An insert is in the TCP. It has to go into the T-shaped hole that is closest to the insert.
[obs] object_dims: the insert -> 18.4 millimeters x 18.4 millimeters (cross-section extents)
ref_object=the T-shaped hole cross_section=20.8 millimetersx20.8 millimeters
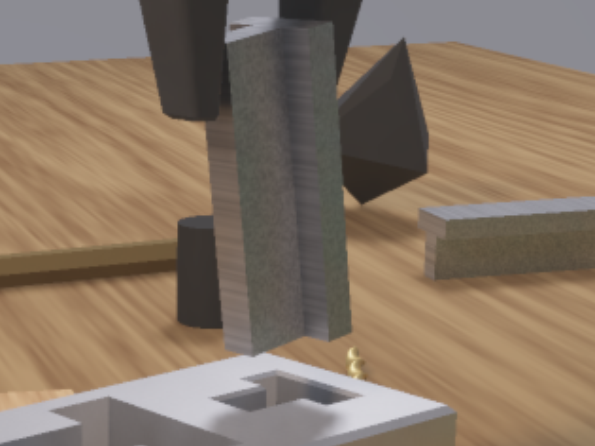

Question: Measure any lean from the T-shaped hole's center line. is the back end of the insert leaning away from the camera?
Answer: no
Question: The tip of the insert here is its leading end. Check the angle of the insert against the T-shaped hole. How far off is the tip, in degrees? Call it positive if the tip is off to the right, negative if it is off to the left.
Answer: +5°
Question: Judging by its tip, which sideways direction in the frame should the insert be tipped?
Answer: Left
